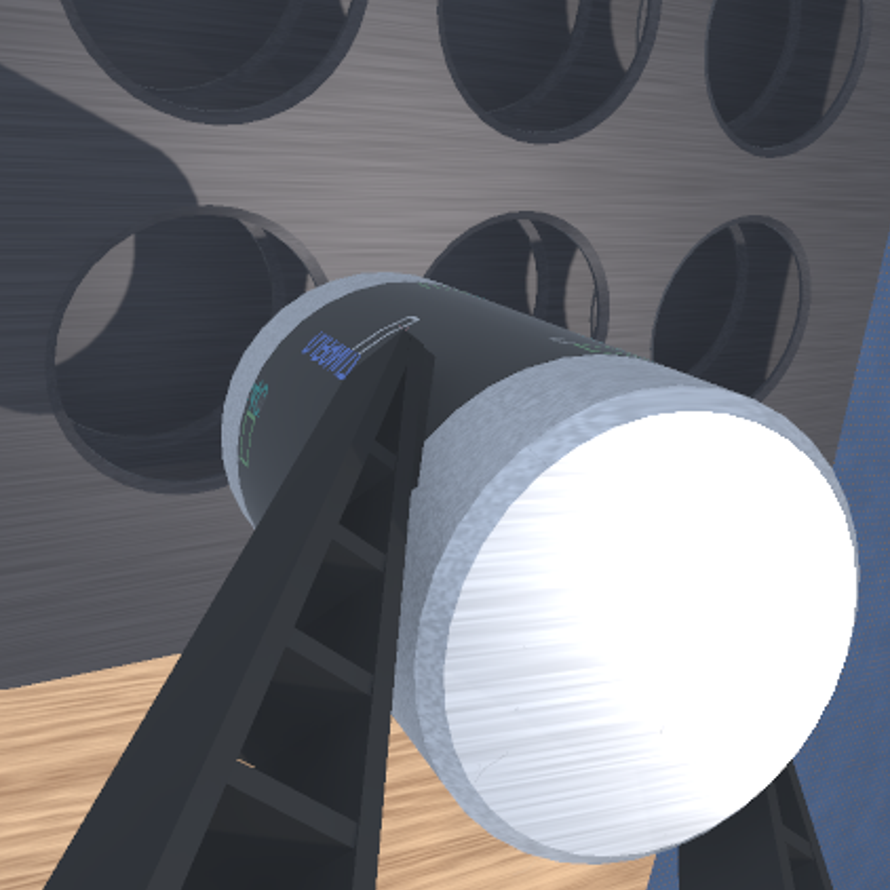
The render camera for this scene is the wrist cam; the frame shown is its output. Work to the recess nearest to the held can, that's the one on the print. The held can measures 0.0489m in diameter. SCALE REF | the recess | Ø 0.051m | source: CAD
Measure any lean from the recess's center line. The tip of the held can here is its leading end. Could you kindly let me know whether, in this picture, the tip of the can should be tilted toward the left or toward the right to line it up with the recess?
The tip should be tilted toward the left.

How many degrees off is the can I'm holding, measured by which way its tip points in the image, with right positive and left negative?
11°

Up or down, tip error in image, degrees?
Down 10°

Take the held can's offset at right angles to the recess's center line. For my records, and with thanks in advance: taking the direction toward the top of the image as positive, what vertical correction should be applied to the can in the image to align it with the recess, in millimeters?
-2.2 mm

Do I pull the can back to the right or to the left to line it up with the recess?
left

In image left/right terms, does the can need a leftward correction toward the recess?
Yes
